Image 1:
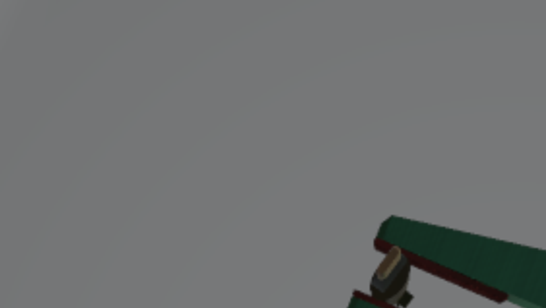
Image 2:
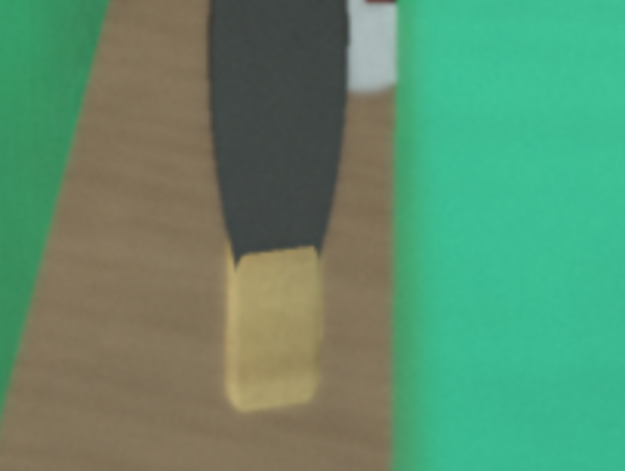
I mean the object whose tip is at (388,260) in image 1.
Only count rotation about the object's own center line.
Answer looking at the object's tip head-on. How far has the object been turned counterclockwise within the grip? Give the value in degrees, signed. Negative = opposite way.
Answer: -15
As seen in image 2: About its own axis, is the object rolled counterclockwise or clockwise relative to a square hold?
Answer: Counterclockwise
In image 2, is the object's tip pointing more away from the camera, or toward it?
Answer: Away
